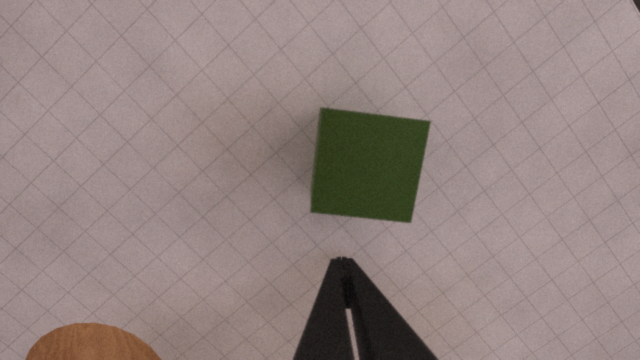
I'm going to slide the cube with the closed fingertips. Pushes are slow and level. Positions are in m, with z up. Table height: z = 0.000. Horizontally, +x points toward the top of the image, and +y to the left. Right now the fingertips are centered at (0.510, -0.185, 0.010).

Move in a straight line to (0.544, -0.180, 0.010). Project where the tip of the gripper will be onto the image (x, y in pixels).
(328, 187)

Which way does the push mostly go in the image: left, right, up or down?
up

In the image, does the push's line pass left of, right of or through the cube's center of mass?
Left of it

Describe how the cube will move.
It slides, and turns clockwise by about 10° (seen from above).
